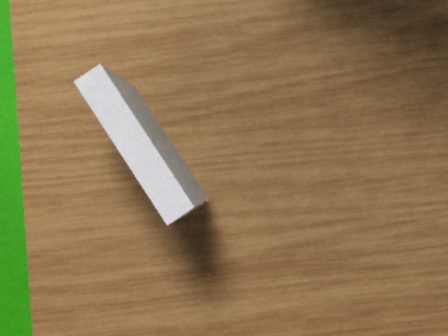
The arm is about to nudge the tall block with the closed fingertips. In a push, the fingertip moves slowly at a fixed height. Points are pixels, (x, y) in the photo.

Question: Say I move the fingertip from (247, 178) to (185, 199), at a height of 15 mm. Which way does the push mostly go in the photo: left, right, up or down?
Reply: left

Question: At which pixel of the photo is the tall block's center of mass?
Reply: (149, 147)

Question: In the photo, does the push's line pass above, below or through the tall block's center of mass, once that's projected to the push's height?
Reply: Below it

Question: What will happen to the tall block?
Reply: It slides, and turns clockwise by about 20° (seen from above).
